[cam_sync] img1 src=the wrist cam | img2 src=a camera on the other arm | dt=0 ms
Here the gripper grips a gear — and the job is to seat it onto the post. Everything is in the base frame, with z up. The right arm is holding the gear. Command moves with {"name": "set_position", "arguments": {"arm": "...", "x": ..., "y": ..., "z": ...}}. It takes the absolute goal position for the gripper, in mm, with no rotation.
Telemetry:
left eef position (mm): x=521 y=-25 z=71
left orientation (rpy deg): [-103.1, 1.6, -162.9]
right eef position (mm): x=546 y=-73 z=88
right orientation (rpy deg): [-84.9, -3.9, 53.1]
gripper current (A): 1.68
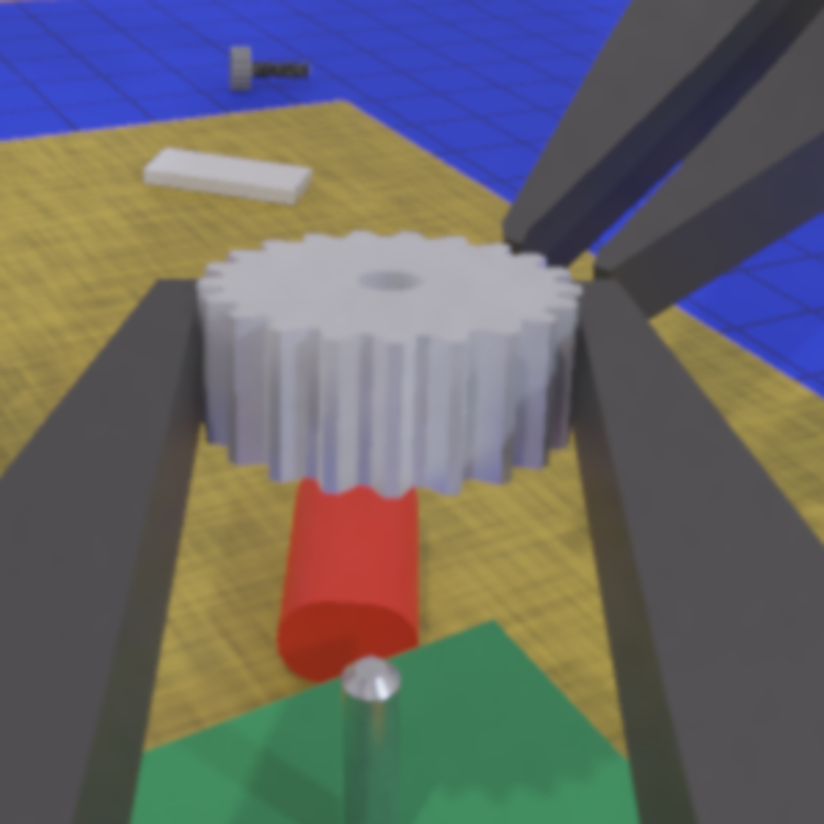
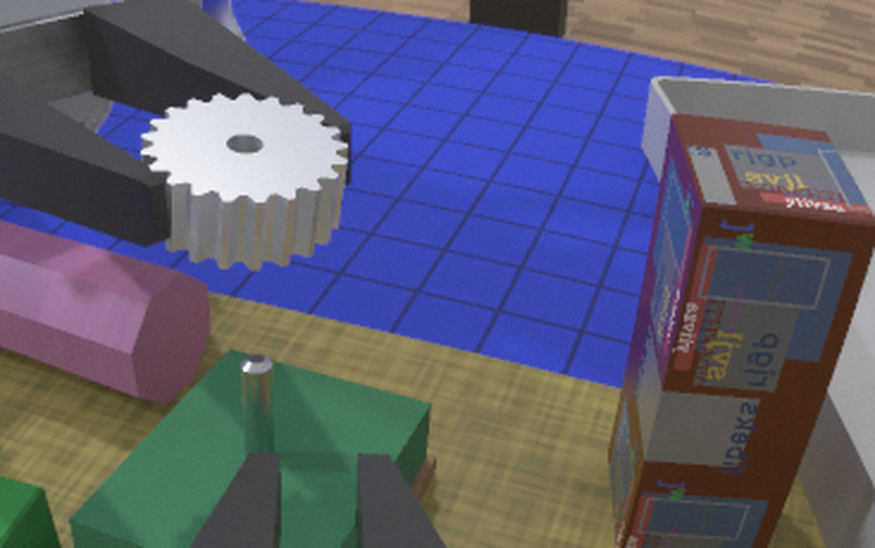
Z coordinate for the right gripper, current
88 mm
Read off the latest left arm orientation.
[-103.1, 1.6, -162.9]
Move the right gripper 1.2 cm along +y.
{"name": "set_position", "arguments": {"arm": "right", "x": 546, "y": -61, "z": 88}}
